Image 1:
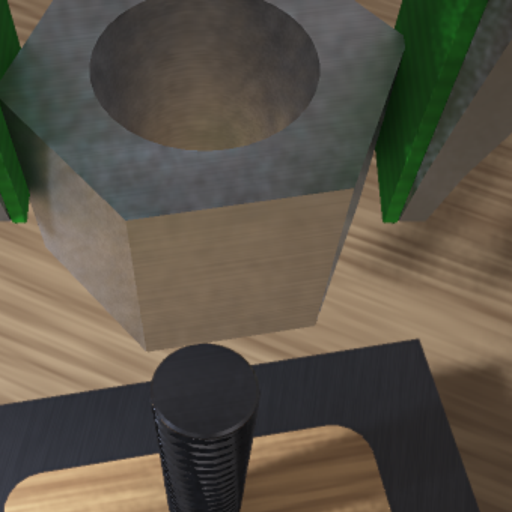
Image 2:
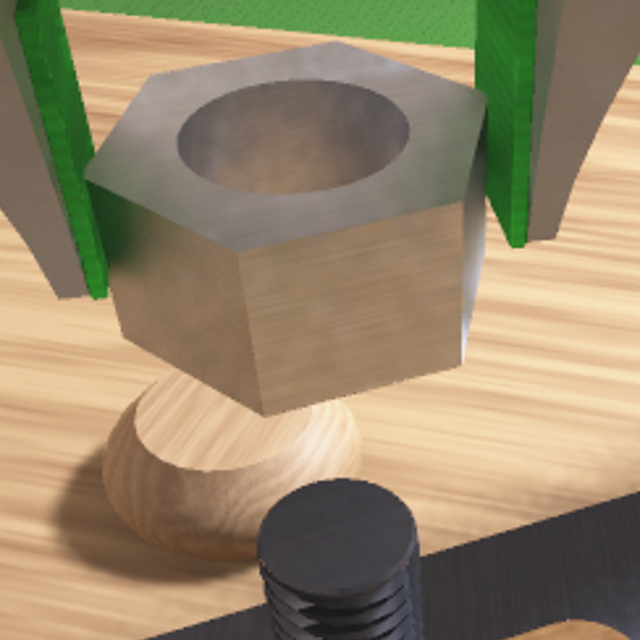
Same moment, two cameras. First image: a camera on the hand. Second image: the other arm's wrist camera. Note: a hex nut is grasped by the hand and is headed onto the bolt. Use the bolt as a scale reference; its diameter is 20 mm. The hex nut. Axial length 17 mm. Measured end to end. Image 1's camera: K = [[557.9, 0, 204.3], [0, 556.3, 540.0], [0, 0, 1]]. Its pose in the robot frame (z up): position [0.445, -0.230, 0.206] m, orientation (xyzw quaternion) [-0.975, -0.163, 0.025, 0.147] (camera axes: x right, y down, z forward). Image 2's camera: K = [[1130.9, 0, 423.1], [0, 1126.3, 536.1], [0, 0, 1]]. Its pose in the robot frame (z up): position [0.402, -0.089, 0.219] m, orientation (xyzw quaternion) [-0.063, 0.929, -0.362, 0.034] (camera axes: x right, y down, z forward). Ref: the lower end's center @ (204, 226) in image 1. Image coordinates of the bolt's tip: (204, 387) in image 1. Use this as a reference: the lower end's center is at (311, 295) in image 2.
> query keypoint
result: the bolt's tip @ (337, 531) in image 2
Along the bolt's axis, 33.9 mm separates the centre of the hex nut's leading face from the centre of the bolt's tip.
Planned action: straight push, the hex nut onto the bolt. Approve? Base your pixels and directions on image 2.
Yes. It's lined up and straight, so push it straight on.
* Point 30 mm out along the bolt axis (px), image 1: (204, 252)
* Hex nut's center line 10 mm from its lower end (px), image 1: (204, 142)
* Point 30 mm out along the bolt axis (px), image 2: (315, 328)
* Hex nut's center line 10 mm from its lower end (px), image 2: (301, 204)
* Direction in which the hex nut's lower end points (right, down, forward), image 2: [0.02, 0.68, 0.74]
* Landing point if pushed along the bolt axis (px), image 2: (337, 530)
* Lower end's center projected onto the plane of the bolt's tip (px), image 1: (204, 387)

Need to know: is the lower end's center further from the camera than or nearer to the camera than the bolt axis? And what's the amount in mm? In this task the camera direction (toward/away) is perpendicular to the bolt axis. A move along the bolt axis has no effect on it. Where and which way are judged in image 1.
0.1 mm nearer
